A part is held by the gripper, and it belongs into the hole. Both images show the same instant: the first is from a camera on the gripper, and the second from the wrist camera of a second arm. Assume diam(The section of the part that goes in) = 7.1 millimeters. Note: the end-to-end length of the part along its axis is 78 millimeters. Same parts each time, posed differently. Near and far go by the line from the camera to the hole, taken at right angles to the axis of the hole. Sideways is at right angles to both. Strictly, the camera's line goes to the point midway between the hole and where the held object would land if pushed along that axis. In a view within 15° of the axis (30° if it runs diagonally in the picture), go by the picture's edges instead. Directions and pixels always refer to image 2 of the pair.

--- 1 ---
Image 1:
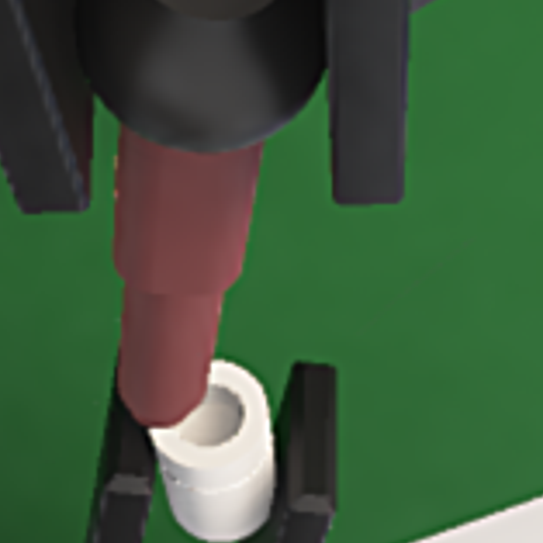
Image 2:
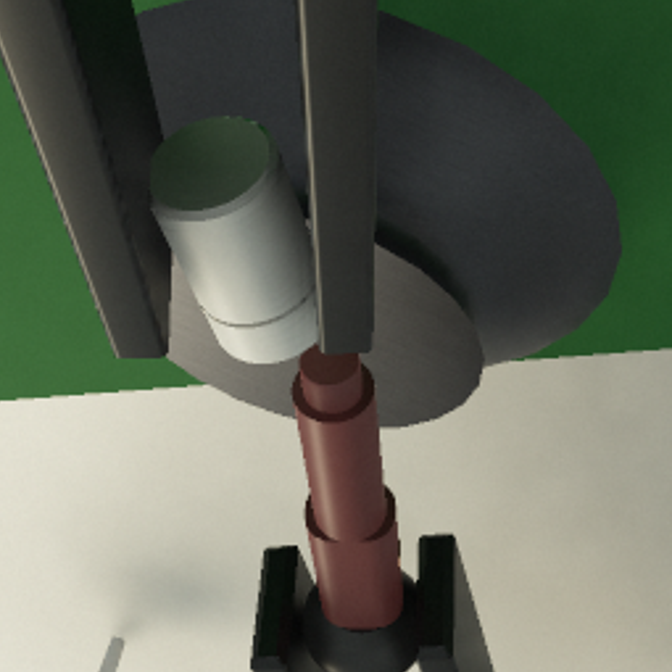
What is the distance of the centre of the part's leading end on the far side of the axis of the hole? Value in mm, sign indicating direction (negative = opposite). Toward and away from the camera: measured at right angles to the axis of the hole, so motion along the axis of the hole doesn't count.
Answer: -3.4

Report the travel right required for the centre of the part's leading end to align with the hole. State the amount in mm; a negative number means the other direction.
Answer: -3.6

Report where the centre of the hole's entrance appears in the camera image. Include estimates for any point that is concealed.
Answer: (274, 313)

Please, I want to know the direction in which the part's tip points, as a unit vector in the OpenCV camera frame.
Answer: [-0.04, -0.56, -0.83]

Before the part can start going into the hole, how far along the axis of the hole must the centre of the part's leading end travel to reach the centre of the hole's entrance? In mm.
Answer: 7.5 mm

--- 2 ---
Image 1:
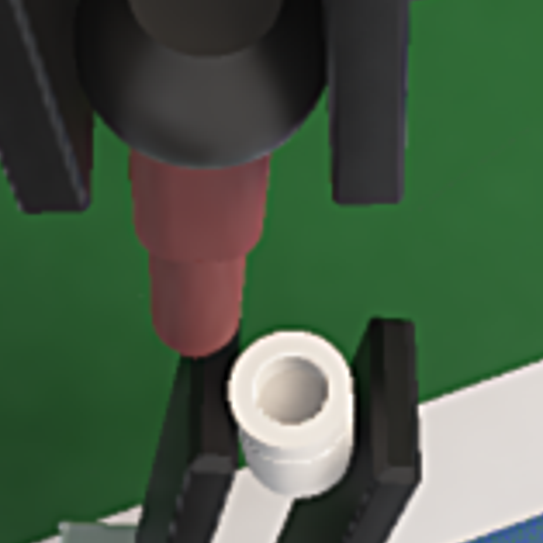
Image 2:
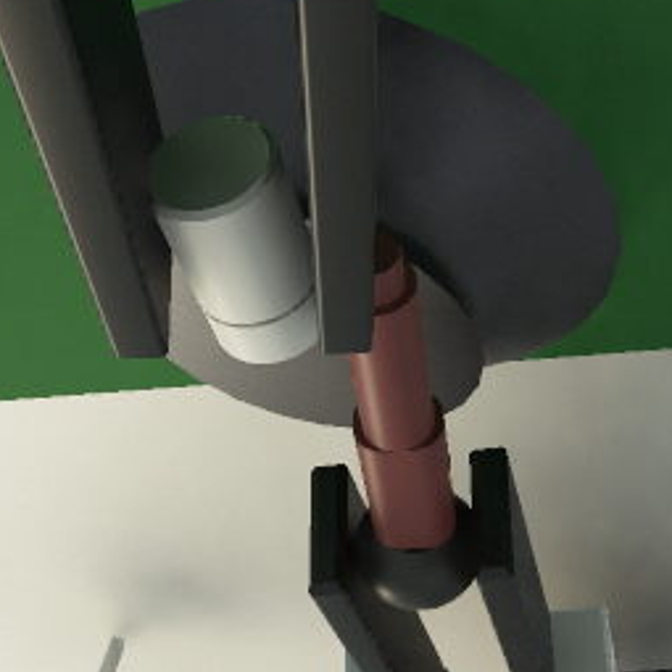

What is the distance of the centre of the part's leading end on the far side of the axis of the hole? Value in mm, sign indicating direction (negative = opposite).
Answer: 3.8

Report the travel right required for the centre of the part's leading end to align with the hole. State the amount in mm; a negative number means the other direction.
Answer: -12.6

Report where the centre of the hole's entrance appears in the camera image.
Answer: (274, 313)

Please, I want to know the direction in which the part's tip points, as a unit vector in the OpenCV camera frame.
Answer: [-0.10, -0.56, -0.82]

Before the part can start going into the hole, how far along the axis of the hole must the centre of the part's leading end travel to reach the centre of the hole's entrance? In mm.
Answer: 0.5 mm

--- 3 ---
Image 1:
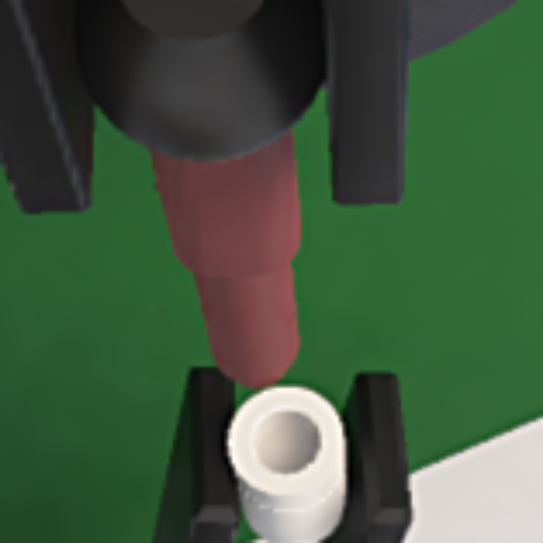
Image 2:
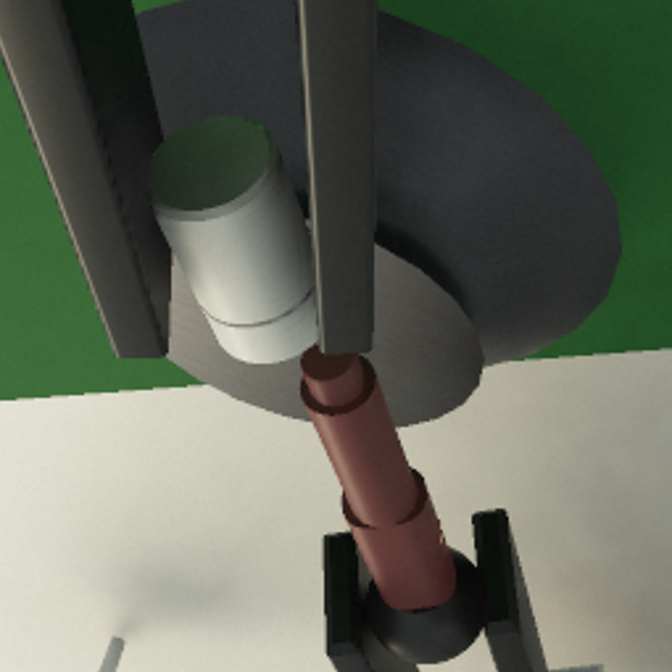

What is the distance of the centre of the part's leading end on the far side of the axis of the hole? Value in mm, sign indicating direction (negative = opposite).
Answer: 3.5

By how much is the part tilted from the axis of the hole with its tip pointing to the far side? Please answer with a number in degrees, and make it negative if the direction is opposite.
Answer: 0

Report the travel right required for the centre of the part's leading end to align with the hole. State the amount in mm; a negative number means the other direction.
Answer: -3.7

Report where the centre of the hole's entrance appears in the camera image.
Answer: (274, 313)

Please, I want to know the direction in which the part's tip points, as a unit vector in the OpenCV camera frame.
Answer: [-0.20, -0.55, -0.81]

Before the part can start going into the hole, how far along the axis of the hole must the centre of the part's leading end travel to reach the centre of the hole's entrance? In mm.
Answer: 15.4 mm

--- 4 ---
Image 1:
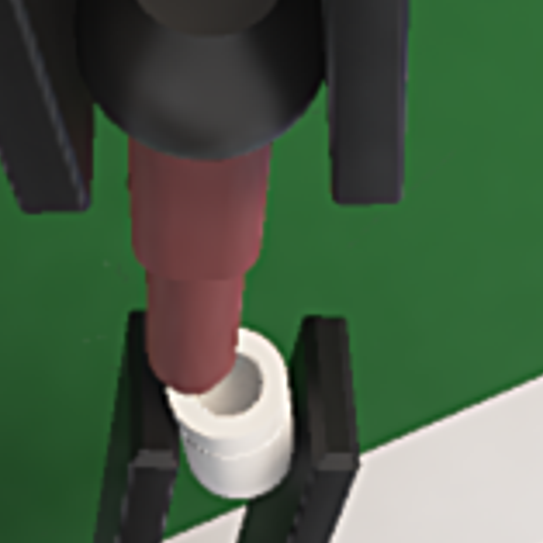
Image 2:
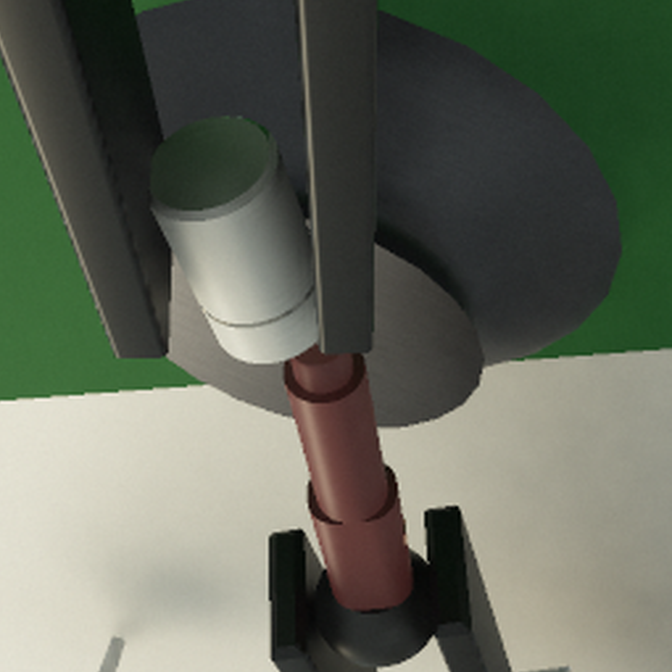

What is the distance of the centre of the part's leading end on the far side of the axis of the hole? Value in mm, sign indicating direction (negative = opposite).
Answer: -1.4

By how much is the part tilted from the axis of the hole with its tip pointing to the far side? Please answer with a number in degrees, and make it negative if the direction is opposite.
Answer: -3

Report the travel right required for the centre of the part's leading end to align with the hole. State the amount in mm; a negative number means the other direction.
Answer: -3.3

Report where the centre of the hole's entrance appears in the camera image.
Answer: (274, 313)

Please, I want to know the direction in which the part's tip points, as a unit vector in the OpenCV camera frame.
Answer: [-0.09, -0.55, -0.83]

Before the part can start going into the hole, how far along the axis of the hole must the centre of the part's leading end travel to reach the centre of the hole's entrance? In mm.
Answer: 5.8 mm
